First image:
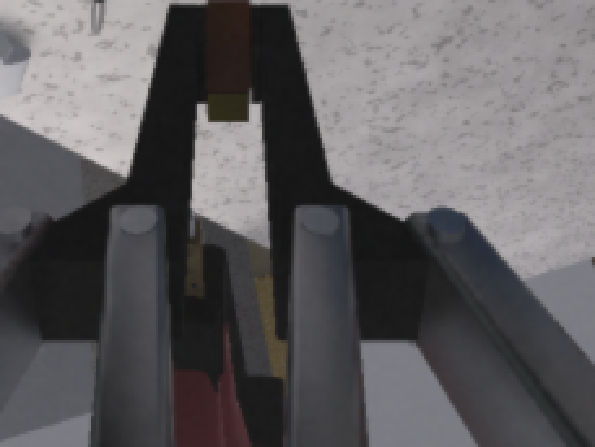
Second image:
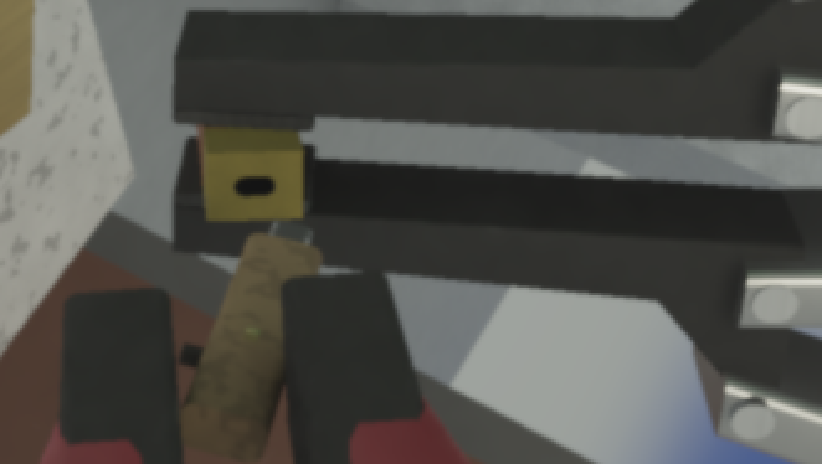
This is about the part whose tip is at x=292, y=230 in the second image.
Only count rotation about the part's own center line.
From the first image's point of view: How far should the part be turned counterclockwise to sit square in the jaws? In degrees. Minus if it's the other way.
-12
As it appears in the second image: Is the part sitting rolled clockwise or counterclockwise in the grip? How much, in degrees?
Clockwise, 12°
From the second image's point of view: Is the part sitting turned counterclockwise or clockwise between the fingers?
Clockwise
